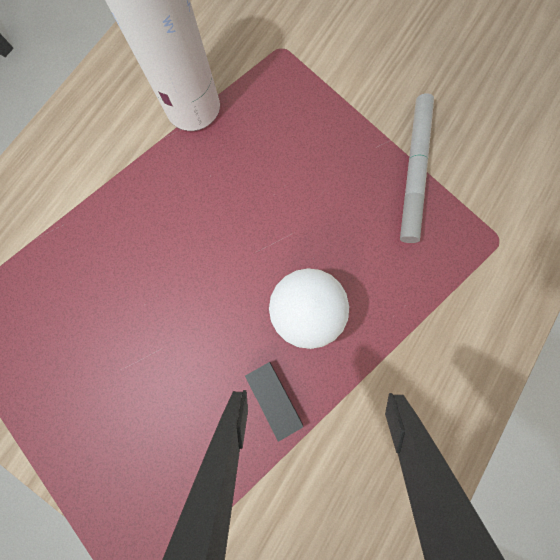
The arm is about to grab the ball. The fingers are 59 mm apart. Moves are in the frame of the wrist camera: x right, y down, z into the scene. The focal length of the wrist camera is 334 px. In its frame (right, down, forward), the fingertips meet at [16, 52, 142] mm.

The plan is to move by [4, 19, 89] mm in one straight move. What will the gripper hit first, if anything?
Nothing

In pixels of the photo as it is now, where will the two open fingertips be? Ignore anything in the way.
[265, 381] and [350, 383]

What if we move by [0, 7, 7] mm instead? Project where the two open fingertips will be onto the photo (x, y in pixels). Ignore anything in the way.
[249, 410] and [381, 413]

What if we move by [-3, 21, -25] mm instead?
[231, 484] and [399, 489]

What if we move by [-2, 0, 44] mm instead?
[252, 372] and [358, 373]

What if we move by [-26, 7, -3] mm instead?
[184, 419] and [325, 423]

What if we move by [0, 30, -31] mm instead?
[238, 521] and [416, 527]

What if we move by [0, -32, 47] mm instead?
[255, 313] and [359, 314]

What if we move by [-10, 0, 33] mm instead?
[233, 377] and [346, 379]
